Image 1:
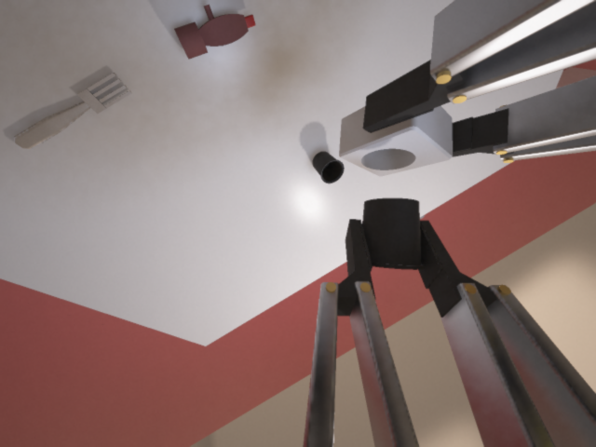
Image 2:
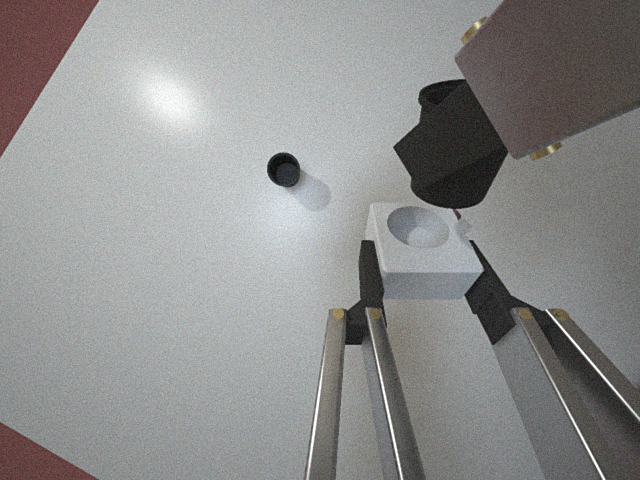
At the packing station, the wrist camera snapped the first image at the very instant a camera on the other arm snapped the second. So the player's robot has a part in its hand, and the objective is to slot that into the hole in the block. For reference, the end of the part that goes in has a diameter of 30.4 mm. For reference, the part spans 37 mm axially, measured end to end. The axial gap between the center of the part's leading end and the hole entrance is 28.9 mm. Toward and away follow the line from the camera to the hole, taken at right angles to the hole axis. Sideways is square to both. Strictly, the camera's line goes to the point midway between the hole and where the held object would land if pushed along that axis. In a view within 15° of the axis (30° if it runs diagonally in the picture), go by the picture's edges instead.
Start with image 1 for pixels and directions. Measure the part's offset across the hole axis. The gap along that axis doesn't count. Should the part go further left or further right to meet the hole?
left
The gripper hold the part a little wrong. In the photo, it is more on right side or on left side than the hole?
Right side
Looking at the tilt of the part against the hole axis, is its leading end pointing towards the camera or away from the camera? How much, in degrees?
towards, 5°
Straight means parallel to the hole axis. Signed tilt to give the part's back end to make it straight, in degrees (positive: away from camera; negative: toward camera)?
-5°
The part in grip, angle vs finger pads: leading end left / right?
right
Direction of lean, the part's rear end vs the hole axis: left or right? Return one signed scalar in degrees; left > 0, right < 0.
0
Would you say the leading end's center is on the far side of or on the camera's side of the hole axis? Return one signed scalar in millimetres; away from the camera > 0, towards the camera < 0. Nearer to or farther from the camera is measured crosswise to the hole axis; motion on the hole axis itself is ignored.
-5.8
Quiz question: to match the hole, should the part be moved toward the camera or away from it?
Away from it
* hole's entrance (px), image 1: (387, 160)
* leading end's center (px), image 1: (390, 202)
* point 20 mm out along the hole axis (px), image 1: (386, 191)
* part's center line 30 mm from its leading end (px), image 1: (389, 253)
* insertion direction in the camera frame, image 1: [0.09, -0.99, 0.14]
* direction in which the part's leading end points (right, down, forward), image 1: [0.06, -1.00, 0.07]
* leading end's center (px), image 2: (446, 187)
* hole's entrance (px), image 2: (417, 225)
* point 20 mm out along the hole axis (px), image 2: (429, 195)
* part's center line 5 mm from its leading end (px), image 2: (449, 177)
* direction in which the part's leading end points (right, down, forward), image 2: [0.07, 0.70, 0.71]
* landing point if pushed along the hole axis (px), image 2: (426, 233)
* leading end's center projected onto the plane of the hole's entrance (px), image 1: (392, 156)
